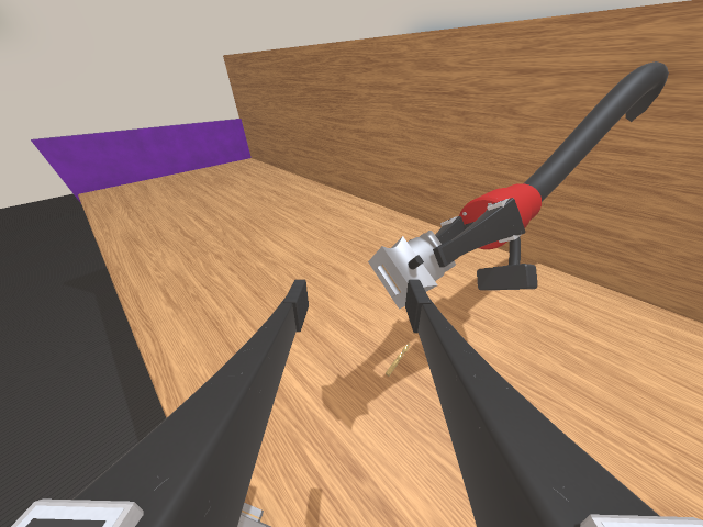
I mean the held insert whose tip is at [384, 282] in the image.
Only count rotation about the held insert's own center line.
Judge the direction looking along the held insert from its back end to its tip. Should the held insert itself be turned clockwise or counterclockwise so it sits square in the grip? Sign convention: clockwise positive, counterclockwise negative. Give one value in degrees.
-19
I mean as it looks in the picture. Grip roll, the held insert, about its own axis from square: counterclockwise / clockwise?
Counterclockwise
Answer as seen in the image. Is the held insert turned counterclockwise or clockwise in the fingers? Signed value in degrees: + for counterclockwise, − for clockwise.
19
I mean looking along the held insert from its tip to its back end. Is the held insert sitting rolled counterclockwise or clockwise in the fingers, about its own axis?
Counterclockwise
